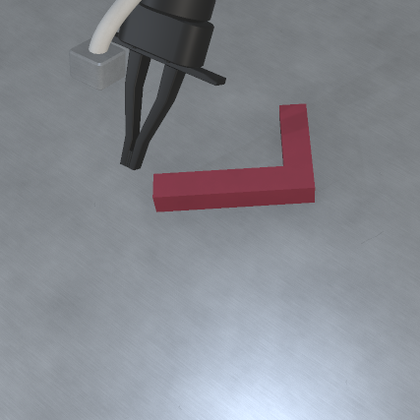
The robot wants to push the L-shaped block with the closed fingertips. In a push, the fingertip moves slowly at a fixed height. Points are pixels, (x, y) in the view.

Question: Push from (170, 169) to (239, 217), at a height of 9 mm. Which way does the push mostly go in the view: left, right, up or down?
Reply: right

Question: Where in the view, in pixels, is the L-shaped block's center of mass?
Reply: (255, 172)

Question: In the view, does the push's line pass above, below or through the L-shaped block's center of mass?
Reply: Below it

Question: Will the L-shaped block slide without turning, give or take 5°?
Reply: No
